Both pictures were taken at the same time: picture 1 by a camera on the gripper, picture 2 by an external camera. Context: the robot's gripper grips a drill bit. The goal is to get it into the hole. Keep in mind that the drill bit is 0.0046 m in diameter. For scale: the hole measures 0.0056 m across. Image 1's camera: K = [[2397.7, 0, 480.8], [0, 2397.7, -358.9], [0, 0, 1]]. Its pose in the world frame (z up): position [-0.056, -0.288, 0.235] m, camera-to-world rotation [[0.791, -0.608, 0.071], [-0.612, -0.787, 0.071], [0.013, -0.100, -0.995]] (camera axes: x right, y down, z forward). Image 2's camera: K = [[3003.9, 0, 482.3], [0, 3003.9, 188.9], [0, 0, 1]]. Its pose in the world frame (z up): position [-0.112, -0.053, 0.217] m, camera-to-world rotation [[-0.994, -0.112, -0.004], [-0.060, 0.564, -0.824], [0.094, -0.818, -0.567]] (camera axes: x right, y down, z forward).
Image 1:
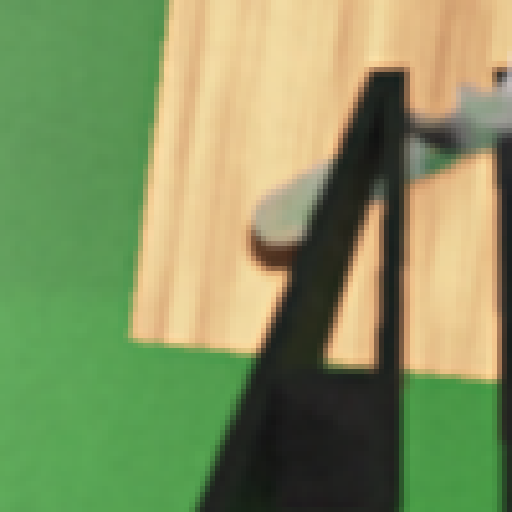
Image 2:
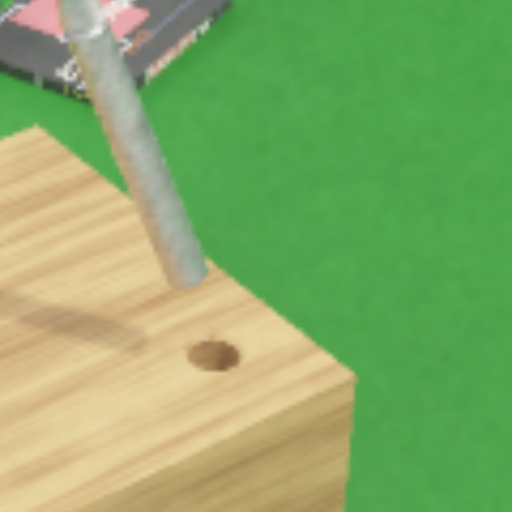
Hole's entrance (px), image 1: (278, 241)
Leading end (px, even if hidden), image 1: (277, 217)
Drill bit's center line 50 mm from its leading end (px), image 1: (438, 135)
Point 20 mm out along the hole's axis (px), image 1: (260, 278)
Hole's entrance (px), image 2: (214, 352)
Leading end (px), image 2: (189, 278)
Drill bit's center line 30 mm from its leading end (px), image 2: (91, 39)
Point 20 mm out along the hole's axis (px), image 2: (222, 198)
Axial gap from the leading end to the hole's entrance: 11.2 mm
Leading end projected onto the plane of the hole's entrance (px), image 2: (185, 363)
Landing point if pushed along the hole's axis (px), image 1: (286, 199)

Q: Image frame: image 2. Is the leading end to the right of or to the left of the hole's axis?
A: Left

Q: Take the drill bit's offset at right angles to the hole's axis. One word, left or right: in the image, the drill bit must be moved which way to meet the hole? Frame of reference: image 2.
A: right

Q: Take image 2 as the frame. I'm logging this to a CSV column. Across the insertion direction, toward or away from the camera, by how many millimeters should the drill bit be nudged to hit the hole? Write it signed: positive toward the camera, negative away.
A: -2.1

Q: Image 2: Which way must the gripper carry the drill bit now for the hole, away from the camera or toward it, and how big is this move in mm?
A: Away from the camera, 2.1 mm.
